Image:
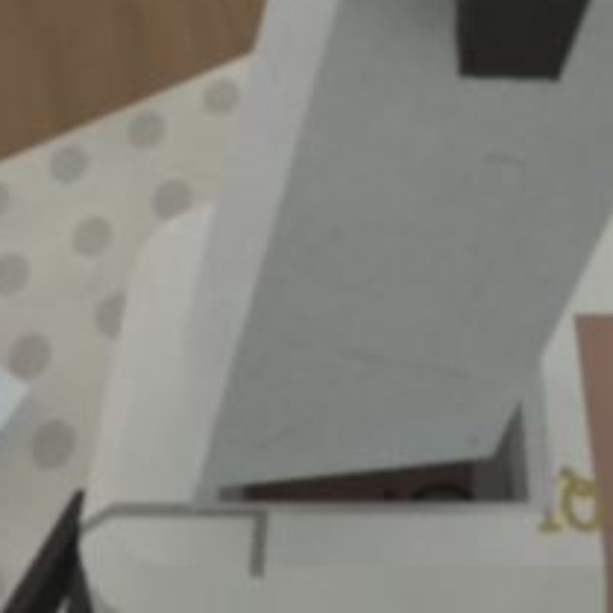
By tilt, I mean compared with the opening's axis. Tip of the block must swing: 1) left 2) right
2
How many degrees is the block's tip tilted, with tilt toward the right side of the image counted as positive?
-13°
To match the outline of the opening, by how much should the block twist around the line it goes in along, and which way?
Clockwise, 13°.
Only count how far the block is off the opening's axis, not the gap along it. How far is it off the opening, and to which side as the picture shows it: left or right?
2.8 mm to the left
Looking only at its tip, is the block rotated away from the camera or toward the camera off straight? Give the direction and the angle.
Away from the camera, 3°
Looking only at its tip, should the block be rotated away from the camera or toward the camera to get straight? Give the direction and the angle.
Toward the camera, 3°
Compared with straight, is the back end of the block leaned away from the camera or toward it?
Toward the camera
